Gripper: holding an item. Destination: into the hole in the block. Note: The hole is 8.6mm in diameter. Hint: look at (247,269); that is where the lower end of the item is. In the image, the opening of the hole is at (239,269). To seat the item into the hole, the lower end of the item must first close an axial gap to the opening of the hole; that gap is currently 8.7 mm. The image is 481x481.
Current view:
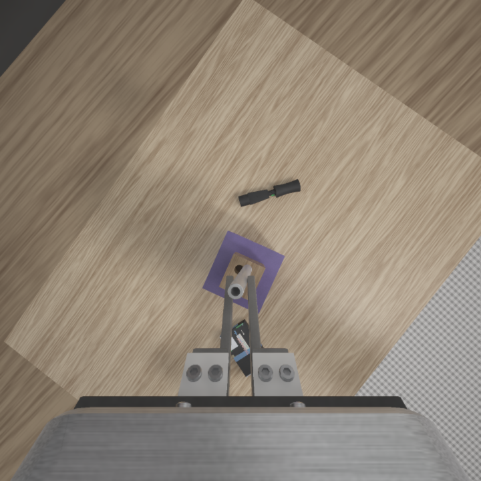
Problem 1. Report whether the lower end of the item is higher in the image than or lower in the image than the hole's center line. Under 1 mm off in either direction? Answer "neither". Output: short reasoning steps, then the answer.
Tip at (247,269), hole at (239,269)
Gap along the axis ≈ 8.7 mm
Pushed straight in, it lands at (247,267)
Its miss has a component of 2.0 px up in the image
Scale that way ≈ 1.1 px/mm
Offset = 2.0 / 1.1 = 1.8 mm
Answer: Higher
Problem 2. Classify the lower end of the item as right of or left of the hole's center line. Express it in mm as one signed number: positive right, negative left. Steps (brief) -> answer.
Tip at (247,269), hole at (239,269)
Gap along the axis ≈ 8.7 mm
Pushed straight in, it lands at (247,267)
Its miss has a component of 8.3 px right
Scale that way ≈ 1.1 px/mm
Offset = 8.3 / 1.1 = 7.5 mm
Answer: 7.5
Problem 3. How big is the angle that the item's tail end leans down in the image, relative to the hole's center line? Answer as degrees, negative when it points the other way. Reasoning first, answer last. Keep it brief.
Tip at (247,269)
50 mm back along its center line: (240,281)
If it were straight, that would be at (246,281)
The difference has a component of 0.0 px down in the image
At about 1.61 px/mm, that's 0.0 / 1.61 = 0.0 mm
Its tail end leans asin(0.0 / 50) = 0° that way
Answer: 0
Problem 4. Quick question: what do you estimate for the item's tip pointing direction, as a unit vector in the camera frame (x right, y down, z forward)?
[0.11, -0.01, 0.99]
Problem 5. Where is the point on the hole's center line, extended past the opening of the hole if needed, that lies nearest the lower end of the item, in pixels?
(238,271)
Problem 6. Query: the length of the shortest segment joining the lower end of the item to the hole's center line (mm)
7.8 mm
